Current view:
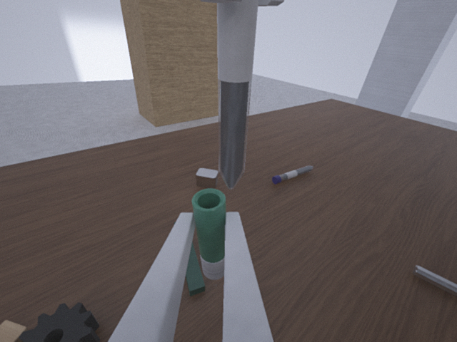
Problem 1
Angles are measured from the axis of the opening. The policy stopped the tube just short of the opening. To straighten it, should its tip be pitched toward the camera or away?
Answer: Its tip should be pitched toward the camera.
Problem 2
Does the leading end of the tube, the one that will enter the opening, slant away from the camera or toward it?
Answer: away
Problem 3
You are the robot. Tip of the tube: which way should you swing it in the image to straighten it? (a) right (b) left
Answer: a
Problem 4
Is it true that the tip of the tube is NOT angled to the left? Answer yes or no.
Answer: no
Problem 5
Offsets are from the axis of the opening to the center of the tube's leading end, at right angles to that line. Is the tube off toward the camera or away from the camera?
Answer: toward the camera
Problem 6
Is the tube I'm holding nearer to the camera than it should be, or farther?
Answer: It's nearer than it should be.
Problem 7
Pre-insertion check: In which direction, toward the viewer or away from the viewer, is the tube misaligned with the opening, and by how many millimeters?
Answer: Toward the viewer, 5.2 mm
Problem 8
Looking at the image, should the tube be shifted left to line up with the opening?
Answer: Yes
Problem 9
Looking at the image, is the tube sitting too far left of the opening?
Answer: No
